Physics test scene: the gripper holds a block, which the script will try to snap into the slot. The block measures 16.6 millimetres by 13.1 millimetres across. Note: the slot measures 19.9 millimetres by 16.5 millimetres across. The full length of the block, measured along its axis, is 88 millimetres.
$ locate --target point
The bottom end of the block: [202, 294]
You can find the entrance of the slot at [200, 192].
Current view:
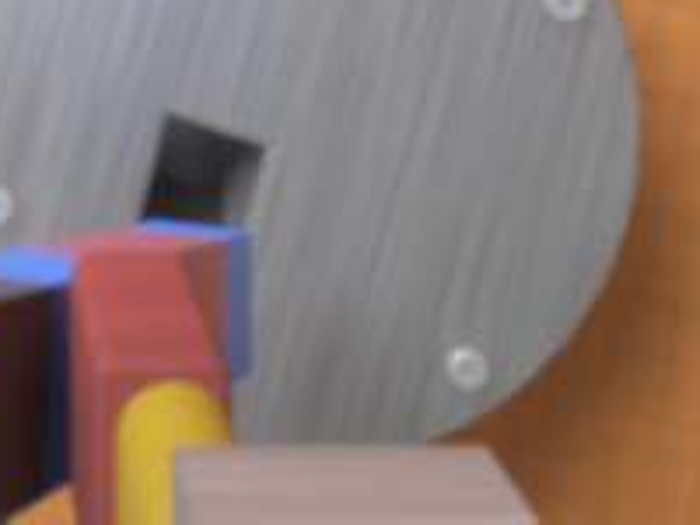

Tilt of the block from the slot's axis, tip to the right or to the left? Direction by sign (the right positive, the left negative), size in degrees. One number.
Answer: 18

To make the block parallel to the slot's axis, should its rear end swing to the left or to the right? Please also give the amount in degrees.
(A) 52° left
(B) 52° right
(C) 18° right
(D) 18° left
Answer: C

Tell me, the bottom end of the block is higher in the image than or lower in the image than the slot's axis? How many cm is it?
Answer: 0.05 cm lower

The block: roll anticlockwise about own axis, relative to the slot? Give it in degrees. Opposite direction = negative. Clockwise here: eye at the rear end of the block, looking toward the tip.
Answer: 16

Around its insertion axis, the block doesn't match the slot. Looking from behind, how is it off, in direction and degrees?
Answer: Counter-clockwise by 16°

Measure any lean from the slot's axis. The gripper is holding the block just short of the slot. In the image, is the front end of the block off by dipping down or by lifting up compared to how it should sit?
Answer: down

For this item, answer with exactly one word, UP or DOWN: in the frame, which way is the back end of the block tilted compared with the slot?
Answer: UP

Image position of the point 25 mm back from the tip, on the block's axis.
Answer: [141, 317]

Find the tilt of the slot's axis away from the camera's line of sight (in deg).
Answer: 15

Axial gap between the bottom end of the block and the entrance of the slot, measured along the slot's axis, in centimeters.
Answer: Unclear when looking along the axis: probably 3.80 to 6.40 cm. A side view would help.

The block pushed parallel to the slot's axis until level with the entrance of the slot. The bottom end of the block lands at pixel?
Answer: [192, 195]

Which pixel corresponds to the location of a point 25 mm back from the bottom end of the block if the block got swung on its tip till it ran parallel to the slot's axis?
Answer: [210, 370]

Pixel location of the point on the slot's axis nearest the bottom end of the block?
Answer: [213, 291]
